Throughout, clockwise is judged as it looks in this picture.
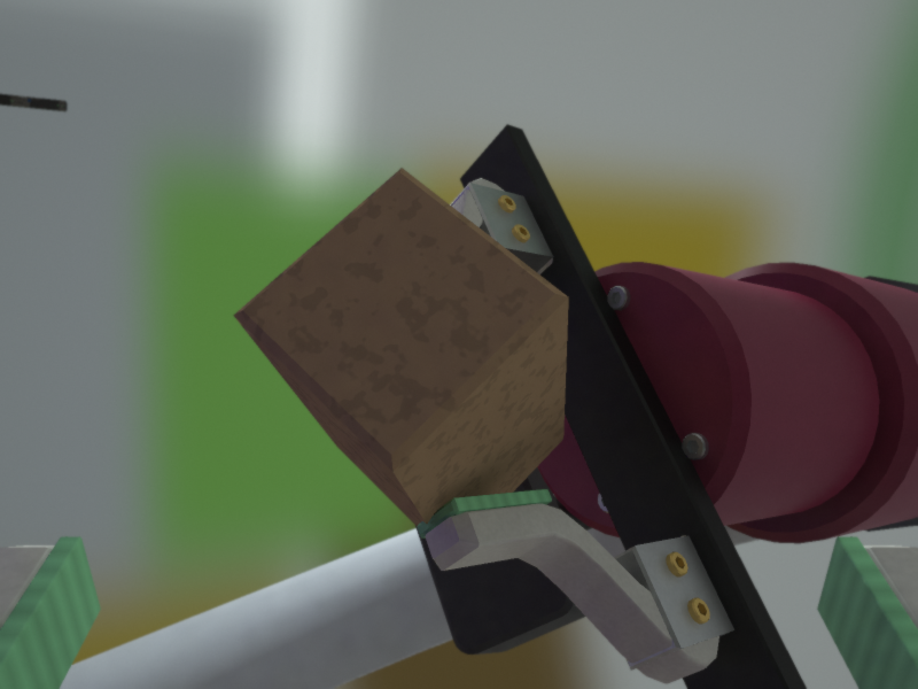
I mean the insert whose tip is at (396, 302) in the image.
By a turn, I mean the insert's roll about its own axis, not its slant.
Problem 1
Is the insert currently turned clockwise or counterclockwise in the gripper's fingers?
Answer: counterclockwise
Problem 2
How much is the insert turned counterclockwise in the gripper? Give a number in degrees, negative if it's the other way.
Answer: 26
